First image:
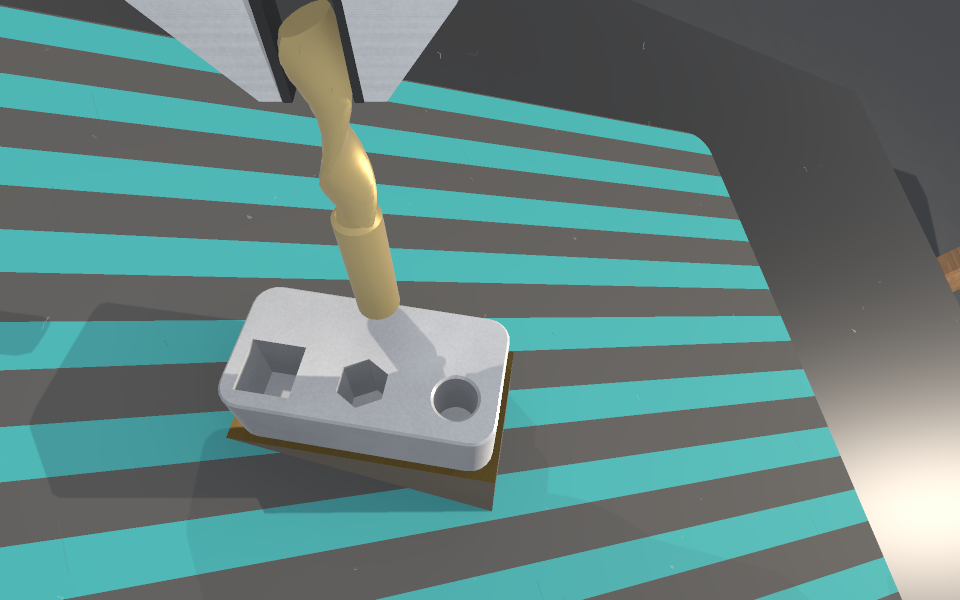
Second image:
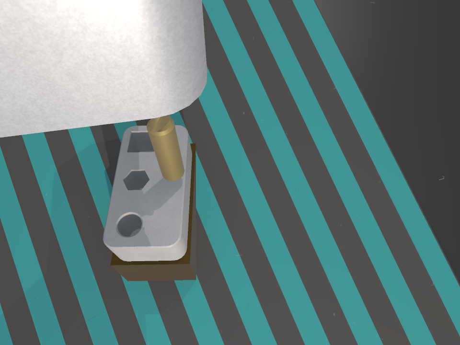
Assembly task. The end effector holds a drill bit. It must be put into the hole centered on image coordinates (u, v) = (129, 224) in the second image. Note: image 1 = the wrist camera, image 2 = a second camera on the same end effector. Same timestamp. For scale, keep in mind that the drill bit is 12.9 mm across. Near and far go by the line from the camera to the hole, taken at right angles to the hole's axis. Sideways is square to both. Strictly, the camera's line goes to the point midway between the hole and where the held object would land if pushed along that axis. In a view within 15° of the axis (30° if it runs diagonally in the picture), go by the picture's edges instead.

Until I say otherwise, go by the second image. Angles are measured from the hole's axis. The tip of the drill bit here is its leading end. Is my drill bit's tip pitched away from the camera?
No.

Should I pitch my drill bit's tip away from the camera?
Yes.

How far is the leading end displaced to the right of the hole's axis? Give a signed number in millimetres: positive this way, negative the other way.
34.0

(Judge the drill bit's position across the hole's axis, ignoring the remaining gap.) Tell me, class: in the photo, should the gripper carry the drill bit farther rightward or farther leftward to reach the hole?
It should carry it farther leftward.

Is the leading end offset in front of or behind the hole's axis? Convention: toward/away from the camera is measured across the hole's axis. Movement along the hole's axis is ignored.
behind

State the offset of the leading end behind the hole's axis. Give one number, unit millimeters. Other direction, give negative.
13.4
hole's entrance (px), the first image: (455, 398)
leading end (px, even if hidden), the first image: (379, 304)
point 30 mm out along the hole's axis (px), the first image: (456, 351)
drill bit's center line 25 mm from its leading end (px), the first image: (366, 254)
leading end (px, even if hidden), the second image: (173, 172)
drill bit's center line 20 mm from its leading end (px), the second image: (167, 151)
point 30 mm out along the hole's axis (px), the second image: (111, 200)
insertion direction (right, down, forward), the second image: [0.01, 0.51, 0.86]
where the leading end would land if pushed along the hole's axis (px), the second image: (175, 179)
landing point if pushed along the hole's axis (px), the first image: (381, 316)

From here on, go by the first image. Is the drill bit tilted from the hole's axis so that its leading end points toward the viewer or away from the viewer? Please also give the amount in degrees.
1.2 degrees toward
